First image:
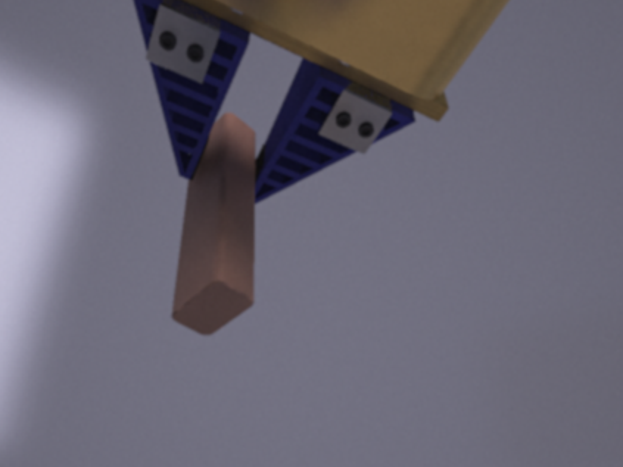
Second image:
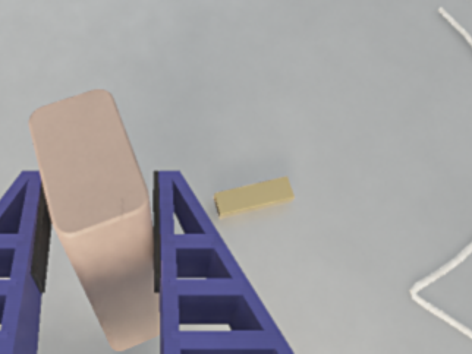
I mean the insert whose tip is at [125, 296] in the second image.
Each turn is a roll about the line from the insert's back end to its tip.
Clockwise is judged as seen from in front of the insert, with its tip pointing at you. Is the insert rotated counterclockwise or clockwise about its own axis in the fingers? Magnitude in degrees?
clockwise, 19°
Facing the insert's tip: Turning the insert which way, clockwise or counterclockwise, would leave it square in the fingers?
counterclockwise
